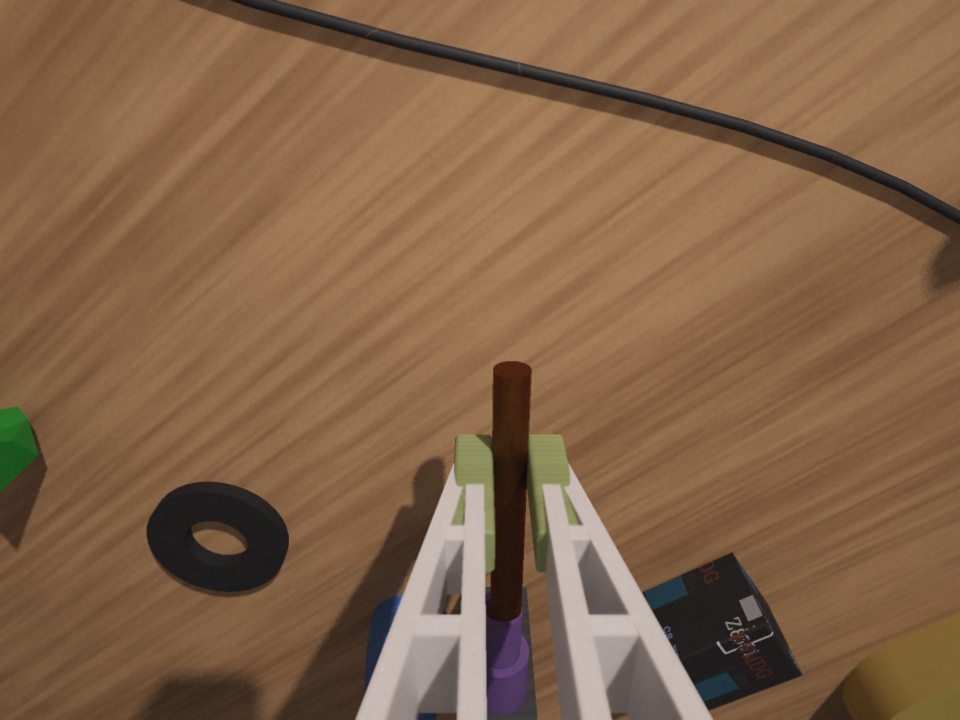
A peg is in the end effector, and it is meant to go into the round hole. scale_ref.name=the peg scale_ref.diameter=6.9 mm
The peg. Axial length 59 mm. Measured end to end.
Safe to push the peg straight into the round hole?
No. Swing the peg's tail end 2 deg to the near side, pivoting on its tip. Move the peg 1.2 mm left and 1.4 mm to the far side. Then push it straight in.
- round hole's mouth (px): (500, 608)
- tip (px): (506, 608)
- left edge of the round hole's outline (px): (484, 607)
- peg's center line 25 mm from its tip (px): (508, 519)
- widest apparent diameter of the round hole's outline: 32 px
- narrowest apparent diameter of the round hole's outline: 26 px
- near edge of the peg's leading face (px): (505, 621)
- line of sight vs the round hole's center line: 39 deg
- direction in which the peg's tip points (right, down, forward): [0.00, 0.89, 0.45]
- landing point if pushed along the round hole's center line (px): (505, 613)
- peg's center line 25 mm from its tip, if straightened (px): (509, 522)
